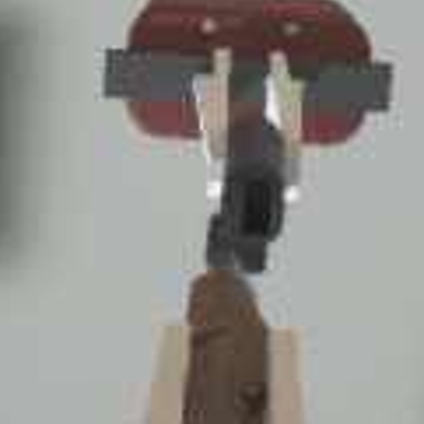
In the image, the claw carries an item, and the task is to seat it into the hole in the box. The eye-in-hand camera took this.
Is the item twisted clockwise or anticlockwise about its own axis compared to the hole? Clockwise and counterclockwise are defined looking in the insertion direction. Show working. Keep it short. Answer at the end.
Across its tip, its midline runs from (224, 277) to (243, 269)
Matched to the hole, that would run from (223, 272) to (244, 274)
So it's rolled about 31° anticlockwise
Final answer: Anticlockwise
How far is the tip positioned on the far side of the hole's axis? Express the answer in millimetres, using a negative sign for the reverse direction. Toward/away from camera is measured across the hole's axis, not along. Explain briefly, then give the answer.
Tip at (233, 273), hole at (257, 207)
Gap along the axis ≈ 25.4 mm
Pushed straight in, it lands at (236, 231)
Its miss has a component of 23.9 px further from the camera
Scale that way ≈ 3.6 px/mm
Offset = 23.9 / 3.6 = 6.6 mm
Final answer: 6.6
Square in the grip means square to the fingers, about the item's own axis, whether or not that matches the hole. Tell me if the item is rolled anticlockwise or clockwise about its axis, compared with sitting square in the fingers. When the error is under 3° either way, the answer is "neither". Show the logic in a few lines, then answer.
Across its tip, its midline runs from (224, 277) to (243, 269)
Square in the fingers, that would run from (223, 272) to (244, 274)
So it's rolled about 31° anticlockwise
Final answer: Anticlockwise
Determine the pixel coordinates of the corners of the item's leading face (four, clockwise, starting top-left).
(211, 255), (230, 246), (256, 290), (237, 299)
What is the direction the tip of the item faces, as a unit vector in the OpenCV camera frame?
[0.04, -0.25, 0.97]
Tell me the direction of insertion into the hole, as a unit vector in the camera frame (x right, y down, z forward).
[0.04, -0.25, 0.97]
